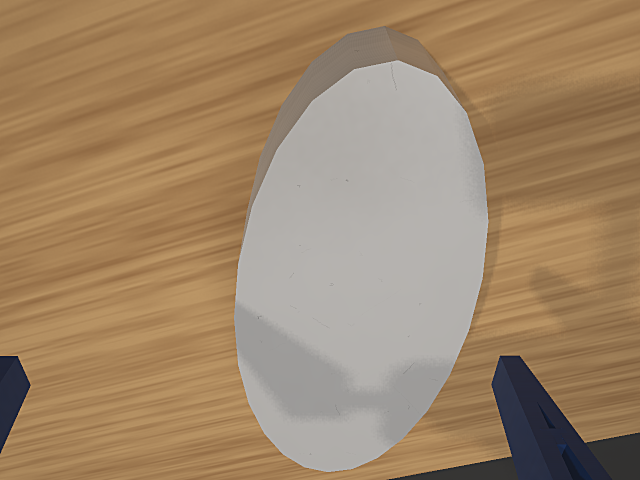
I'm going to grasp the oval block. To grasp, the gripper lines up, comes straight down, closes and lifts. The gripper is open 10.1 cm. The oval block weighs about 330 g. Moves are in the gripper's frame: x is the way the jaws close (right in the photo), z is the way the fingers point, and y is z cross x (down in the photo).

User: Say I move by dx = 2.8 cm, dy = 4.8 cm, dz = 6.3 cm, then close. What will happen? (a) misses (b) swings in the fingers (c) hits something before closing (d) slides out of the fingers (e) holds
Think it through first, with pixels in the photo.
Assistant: Open fingertips: (218, 322) and (500, 322)
Their height above the table: 2.7 cm
Way in: clear.
The fingers overlap it by 0.4 cm from their tips.
Width at the pads: 8.1 cm
Once gripped, the pads press on it head-on.
Weight: about 330 g
Center of mass: (350, 294), 0.4 cm horizontally from the middle of where it's gripped
The pads can hold that.
Answer: e

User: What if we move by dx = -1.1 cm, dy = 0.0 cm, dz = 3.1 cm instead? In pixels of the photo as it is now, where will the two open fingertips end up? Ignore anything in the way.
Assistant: (30, 277) and (421, 277)

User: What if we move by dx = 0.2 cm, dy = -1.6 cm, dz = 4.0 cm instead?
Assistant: (79, 205) and (474, 207)
